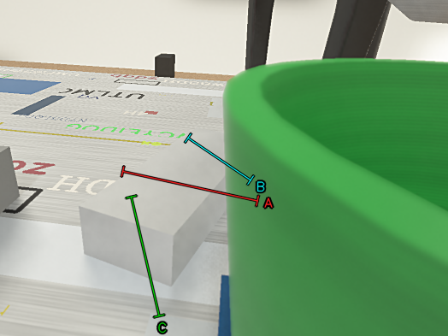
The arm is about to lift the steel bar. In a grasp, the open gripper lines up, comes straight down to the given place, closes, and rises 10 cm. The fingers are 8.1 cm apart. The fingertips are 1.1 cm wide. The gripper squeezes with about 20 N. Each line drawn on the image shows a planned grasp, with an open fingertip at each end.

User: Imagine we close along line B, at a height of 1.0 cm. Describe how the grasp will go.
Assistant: It slips out as the fingers close.
